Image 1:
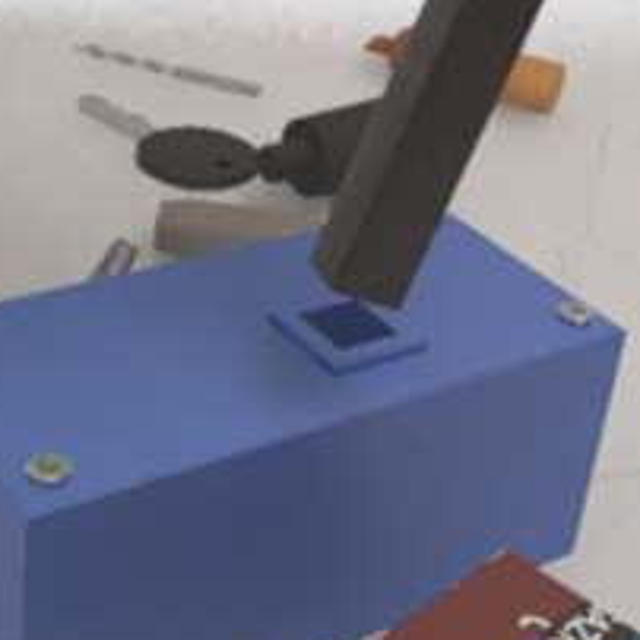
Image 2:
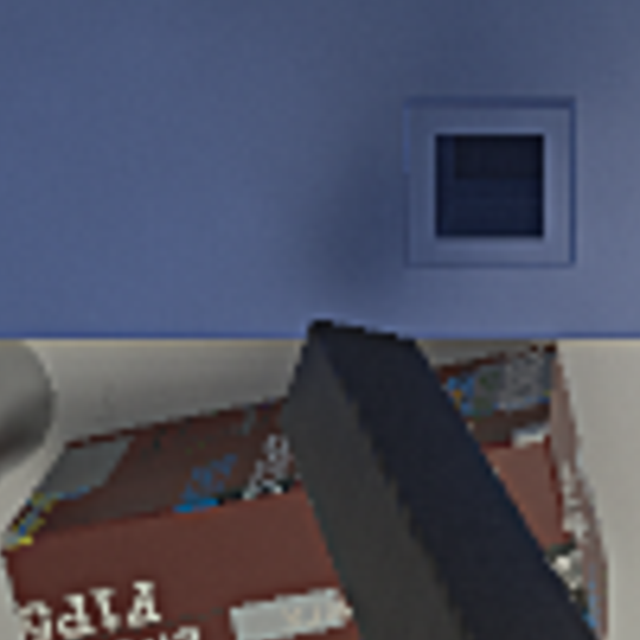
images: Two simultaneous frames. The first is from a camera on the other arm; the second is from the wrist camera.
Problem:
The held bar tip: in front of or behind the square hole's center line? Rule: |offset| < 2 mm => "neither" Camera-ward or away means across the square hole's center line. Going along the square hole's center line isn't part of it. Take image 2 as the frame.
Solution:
behind
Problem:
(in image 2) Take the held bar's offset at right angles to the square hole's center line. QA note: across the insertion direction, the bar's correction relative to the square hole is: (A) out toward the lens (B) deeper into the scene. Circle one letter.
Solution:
A
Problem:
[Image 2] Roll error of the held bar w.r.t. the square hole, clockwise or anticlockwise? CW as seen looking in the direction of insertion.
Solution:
clockwise
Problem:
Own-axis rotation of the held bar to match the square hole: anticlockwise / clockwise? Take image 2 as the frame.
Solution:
anticlockwise
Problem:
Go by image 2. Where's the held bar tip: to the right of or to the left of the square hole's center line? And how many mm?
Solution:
6.6 mm left
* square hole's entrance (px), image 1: (348, 324)
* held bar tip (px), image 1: (353, 285)
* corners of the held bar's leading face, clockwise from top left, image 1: (306, 258), (374, 278), (401, 312), (331, 292)
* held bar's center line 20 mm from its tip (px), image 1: (419, 140)
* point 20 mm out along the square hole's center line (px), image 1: (367, 195)
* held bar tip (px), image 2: (348, 381)
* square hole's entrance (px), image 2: (489, 187)
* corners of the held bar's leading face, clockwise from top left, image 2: (311, 317), (419, 339), (384, 444), (276, 425)
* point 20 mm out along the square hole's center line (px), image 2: (471, 257)
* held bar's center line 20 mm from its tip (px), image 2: (398, 484)
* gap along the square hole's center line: 15.7 mm
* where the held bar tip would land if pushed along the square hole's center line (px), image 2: (373, 316)
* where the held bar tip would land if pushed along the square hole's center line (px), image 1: (338, 390)
